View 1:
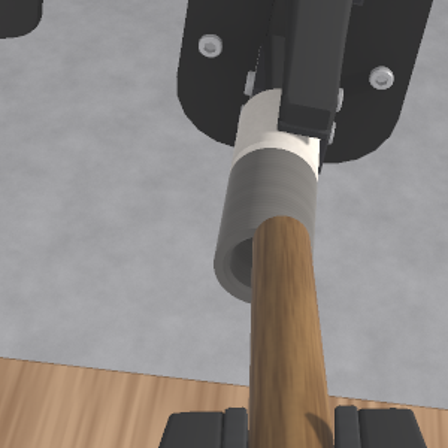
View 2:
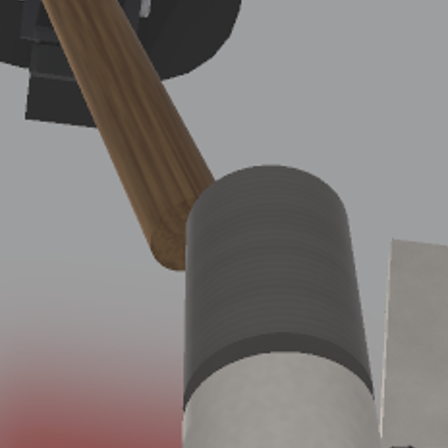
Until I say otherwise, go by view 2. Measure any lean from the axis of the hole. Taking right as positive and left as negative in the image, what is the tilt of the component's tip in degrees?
17.2°
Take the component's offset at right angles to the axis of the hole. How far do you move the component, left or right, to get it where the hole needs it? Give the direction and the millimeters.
6.0 mm right
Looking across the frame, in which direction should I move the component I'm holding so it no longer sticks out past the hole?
To the right.
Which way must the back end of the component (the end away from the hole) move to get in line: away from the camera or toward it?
Toward it
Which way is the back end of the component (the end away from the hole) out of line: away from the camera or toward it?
Away from the camera
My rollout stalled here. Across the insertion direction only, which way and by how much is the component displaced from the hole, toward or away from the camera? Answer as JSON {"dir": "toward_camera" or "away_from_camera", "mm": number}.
{"dir": "away_from_camera", "mm": 1.6}
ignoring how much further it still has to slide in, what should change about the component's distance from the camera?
make it closer
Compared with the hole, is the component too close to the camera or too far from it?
Too far
